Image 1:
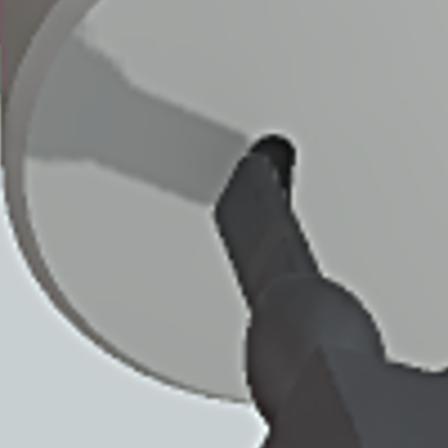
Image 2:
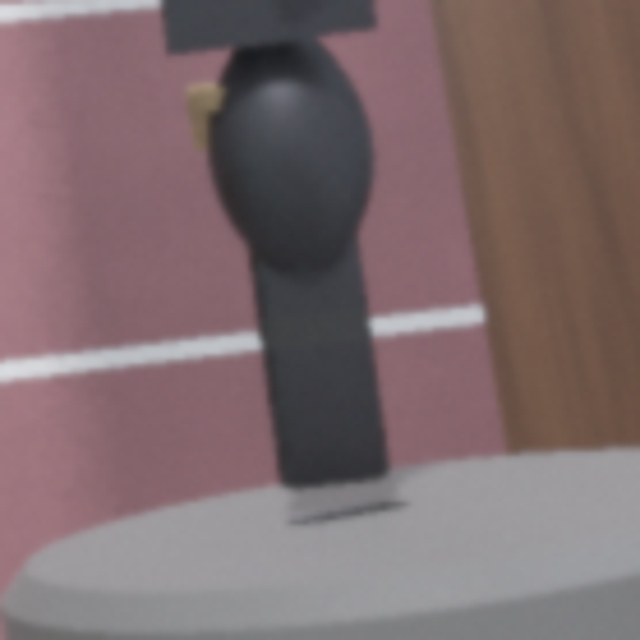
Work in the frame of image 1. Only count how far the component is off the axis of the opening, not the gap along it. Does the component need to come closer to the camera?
No.
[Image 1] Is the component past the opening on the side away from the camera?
No
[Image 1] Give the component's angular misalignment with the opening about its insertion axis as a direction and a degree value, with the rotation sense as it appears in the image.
clockwise 20 deg
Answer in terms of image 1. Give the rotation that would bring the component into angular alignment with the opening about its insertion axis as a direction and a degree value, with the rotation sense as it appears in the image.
anticlockwise 20 deg
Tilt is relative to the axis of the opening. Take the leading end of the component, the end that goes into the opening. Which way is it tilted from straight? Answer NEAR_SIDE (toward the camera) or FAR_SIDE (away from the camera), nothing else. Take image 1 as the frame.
NEAR_SIDE
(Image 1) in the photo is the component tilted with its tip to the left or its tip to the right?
left
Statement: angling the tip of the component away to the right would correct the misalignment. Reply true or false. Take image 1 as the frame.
true
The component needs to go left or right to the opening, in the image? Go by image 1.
Right
